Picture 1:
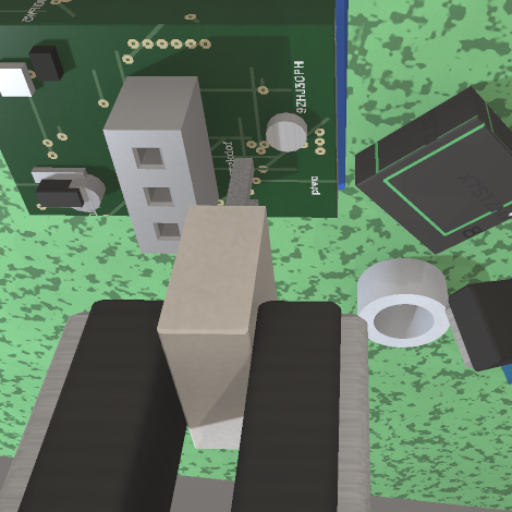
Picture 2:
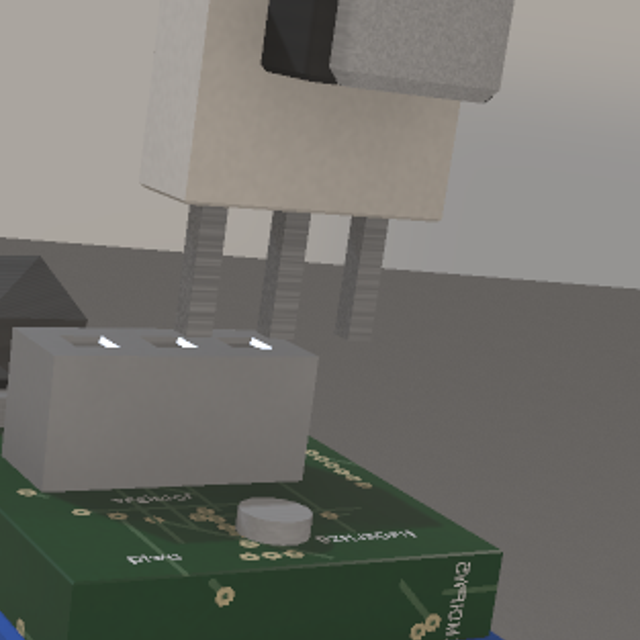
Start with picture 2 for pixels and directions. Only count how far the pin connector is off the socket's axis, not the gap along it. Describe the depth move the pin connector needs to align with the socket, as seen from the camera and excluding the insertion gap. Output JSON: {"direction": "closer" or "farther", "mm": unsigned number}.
{"direction": "farther", "mm": 12}

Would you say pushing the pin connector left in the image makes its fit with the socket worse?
No

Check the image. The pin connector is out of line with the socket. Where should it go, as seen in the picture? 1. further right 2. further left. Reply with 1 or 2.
2

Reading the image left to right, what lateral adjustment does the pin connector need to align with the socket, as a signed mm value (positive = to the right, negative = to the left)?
-10 mm
